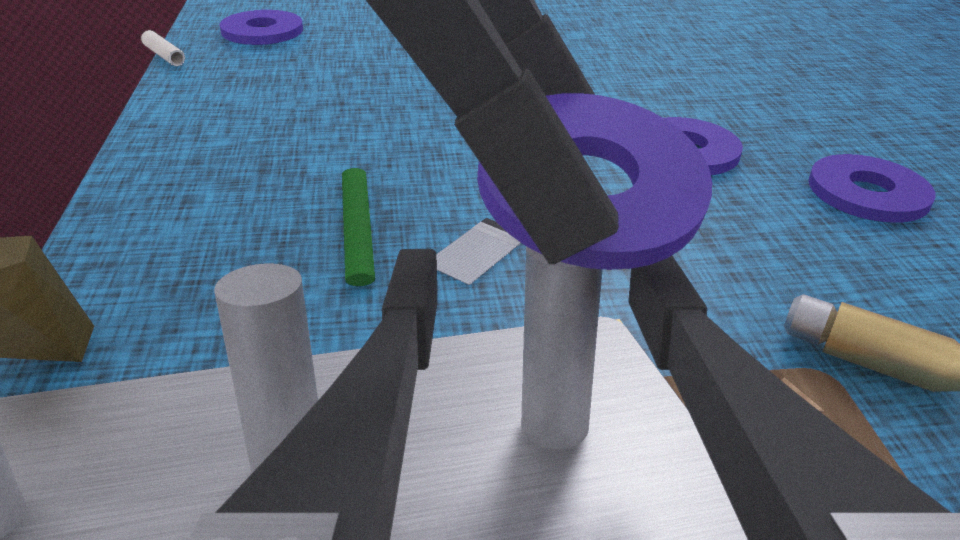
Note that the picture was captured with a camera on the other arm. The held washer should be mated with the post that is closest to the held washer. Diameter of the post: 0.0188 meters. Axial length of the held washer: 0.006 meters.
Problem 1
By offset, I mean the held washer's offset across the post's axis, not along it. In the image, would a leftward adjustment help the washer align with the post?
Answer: Yes

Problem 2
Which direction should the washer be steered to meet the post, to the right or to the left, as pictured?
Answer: It should be steered to the left.

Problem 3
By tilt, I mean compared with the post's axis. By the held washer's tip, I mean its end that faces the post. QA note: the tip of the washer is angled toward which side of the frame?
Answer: Left

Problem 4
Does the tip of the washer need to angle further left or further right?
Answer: Further right

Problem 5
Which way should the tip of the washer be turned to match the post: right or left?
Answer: Right

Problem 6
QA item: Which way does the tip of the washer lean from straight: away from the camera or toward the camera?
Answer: The tip leans 20° away from the camera.

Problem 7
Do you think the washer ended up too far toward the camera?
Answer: Yes

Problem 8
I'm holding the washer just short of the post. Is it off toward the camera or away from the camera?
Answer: It's off toward the camera.
